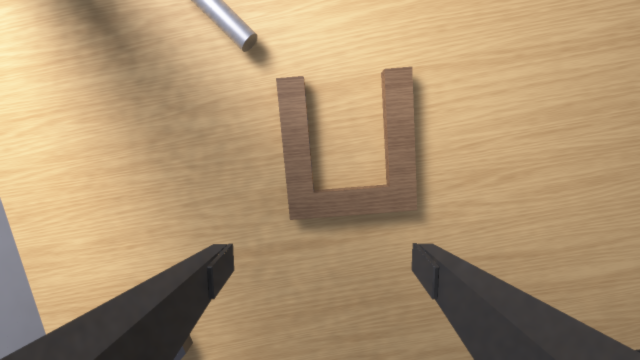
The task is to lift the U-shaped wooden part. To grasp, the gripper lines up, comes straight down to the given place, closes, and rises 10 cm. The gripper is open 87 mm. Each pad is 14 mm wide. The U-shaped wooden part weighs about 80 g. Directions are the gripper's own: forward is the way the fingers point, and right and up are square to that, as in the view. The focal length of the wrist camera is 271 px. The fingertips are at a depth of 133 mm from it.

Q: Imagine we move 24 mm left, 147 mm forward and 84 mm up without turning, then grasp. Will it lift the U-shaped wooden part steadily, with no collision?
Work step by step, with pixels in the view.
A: Open fingertips: (253, 115) and (341, 114)
Their height above the table: 7 mm
Way in: clear.
The fingers overlap it by 8 mm from their tips.
Width at the pads: 26 mm
Once gripped, the pads press on it head-on.
Weight: about 80 g
Center of mass: (348, 158), 69 mm horizontally from the middle of where it's gripped
The pads can hold that.
Answer: Yes
